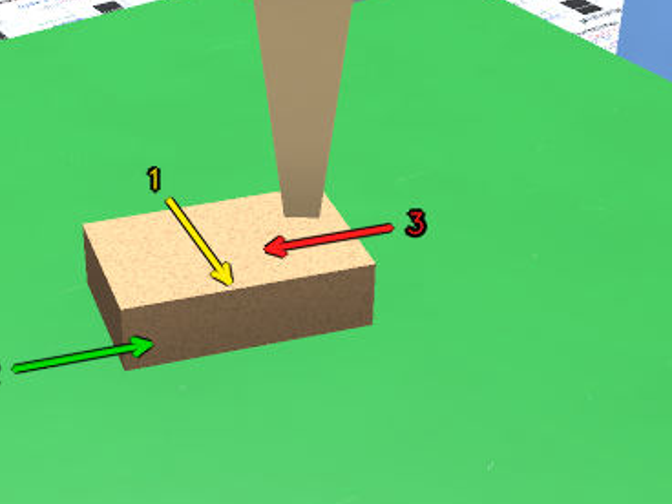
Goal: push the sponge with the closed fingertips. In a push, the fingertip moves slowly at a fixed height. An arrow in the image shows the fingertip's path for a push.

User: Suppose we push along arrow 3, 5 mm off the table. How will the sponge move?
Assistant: It slides, and turns counterclockwise by about 15° (seen from above).
